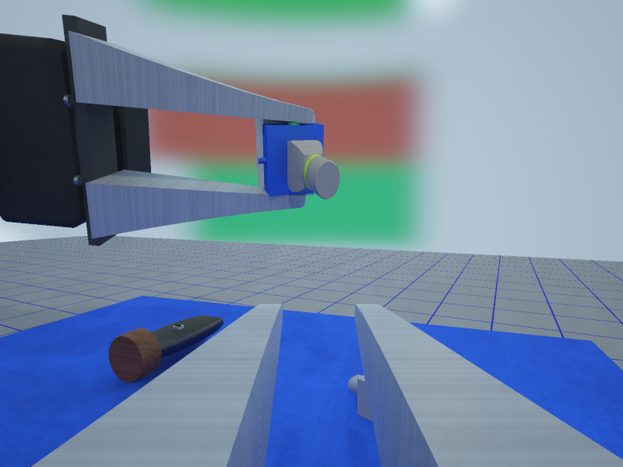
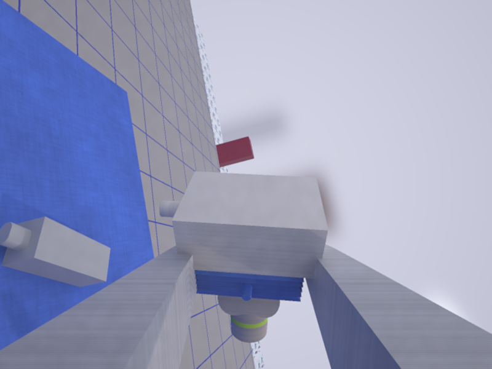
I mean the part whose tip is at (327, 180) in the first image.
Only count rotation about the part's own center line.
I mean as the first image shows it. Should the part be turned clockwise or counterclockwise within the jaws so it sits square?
Clockwise

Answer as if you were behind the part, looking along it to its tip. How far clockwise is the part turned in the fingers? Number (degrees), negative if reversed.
5

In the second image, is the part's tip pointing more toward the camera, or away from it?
Away

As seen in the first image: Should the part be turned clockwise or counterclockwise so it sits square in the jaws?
Clockwise

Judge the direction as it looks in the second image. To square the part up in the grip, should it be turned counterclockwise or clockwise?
Counterclockwise
